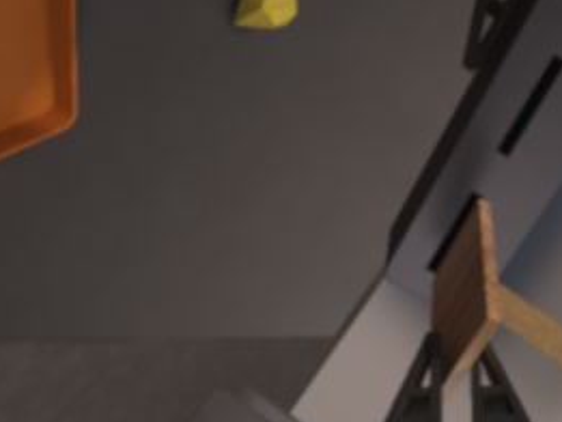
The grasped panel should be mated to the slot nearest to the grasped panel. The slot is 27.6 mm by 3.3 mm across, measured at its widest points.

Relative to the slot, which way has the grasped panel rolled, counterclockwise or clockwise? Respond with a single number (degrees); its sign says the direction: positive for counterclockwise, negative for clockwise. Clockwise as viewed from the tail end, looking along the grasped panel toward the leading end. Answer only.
1
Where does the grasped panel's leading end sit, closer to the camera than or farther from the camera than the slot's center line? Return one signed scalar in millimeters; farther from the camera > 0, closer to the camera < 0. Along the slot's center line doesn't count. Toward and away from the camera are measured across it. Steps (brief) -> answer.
Leading end at (460, 242), slot at (453, 235)
Gap along the axis ≈ 9.6 mm
Pushed straight in, it lands at (459, 224)
Its miss has a component of 10.1 px closer to the camera
Scale that way ≈ 3.21 px/mm
Offset = 10.1 / 3.21 = 3.1 mm
Answer: -3.1
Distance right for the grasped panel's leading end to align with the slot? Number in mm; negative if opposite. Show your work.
Leading end at (460, 242), slot at (453, 235)
Gap along the axis ≈ 9.6 mm
Pushed straight in, it lands at (459, 224)
Its miss has a component of 6.7 px right
Scale that way ≈ 3.67 px/mm
Offset = 6.7 / 3.67 = 1.8 mm
Answer: -1.8
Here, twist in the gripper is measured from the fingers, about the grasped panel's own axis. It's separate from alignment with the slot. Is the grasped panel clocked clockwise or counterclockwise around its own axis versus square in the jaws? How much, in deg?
27 degrees clockwise
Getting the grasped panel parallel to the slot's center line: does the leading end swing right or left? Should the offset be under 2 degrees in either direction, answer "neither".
neither
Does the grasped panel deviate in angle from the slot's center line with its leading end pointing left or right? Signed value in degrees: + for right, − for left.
0
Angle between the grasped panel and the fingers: 11 degrees
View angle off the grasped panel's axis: 31 degrees
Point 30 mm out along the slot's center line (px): (453, 297)
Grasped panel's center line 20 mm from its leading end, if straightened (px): (461, 285)
